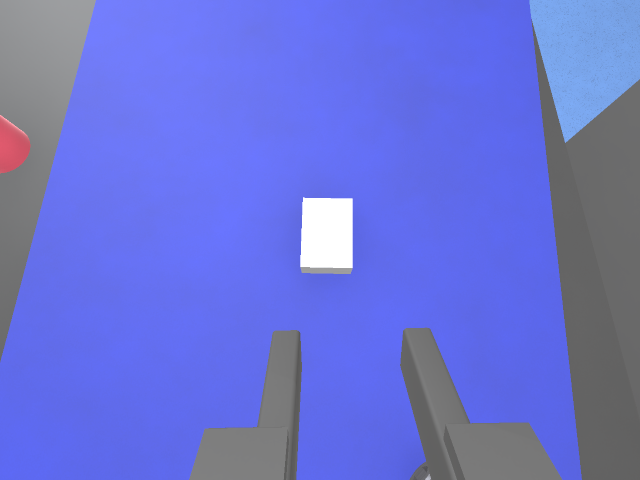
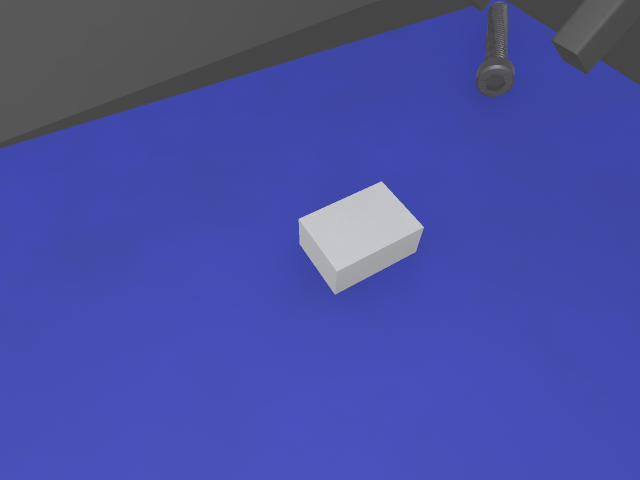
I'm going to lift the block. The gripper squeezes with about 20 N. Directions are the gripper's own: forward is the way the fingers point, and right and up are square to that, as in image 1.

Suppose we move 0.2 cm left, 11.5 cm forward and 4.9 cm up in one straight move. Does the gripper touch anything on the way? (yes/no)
no

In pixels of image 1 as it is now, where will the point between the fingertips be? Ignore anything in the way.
(333, 145)
